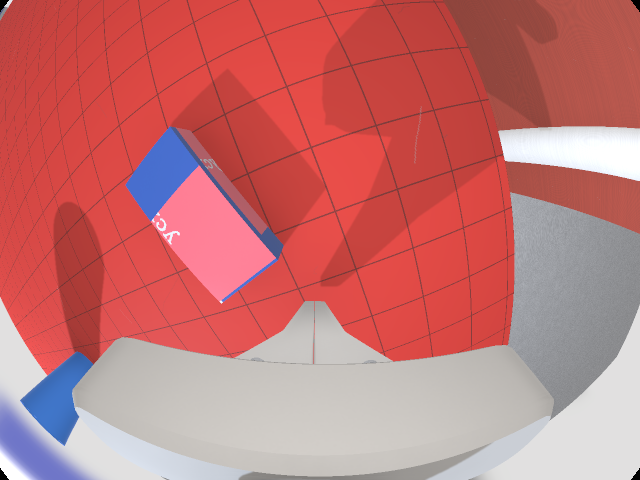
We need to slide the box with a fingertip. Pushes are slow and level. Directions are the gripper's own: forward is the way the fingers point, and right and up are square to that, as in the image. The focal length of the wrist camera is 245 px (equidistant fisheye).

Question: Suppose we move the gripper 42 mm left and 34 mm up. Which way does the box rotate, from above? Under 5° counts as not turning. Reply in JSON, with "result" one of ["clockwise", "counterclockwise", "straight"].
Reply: {"result": "straight"}

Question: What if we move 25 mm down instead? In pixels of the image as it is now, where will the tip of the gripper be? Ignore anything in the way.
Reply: (314, 338)

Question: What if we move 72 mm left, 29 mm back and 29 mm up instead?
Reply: (158, 274)

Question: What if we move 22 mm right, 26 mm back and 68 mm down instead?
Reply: (347, 411)

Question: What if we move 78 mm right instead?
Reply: (442, 301)
